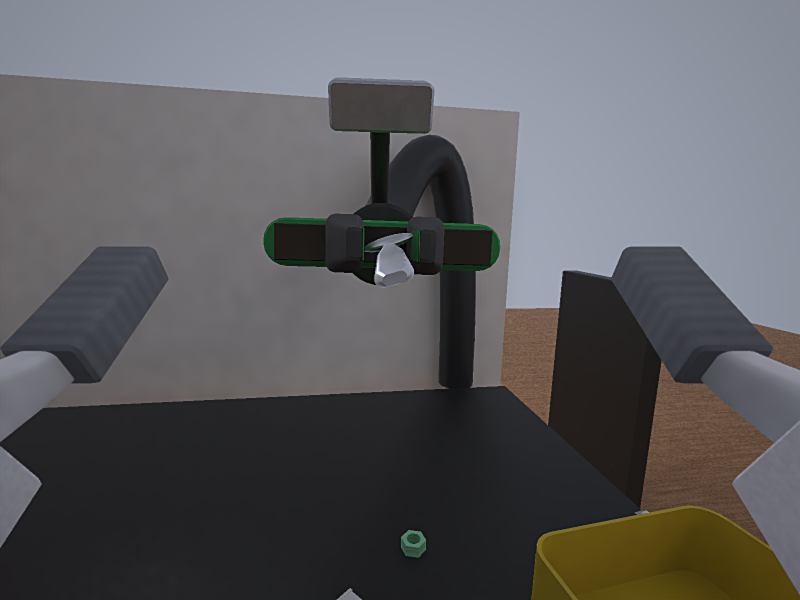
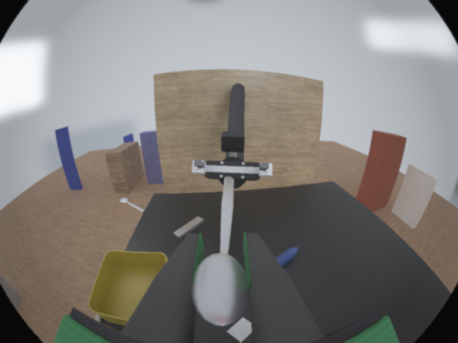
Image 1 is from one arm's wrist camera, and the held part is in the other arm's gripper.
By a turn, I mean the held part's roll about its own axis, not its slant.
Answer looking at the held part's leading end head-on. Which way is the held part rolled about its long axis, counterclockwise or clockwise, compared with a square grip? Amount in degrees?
Counterclockwise, 18°

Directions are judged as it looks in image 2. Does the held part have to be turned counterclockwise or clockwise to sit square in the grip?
Counterclockwise

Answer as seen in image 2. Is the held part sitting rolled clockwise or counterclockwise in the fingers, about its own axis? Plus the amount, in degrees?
Clockwise, 18°

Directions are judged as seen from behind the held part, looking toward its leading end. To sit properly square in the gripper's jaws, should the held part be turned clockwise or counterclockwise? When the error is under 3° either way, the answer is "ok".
Counterclockwise
